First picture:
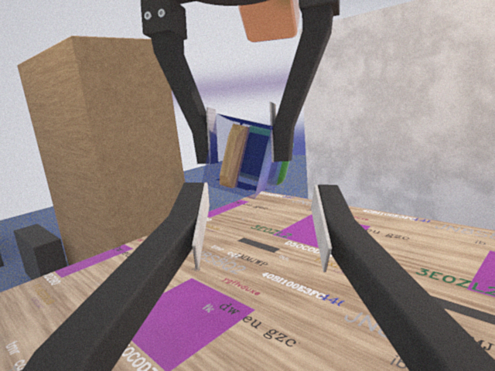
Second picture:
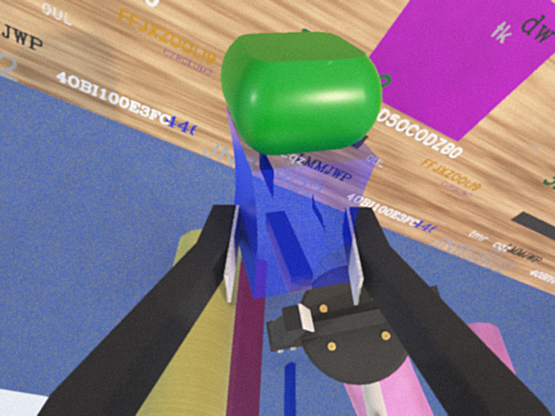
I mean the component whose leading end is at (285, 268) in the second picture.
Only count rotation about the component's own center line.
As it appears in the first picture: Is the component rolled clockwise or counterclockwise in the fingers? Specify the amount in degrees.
Clockwise, 16°

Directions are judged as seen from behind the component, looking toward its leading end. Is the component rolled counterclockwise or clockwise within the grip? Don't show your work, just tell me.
Counterclockwise

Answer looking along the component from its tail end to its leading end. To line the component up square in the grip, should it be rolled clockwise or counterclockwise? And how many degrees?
Clockwise, 16°
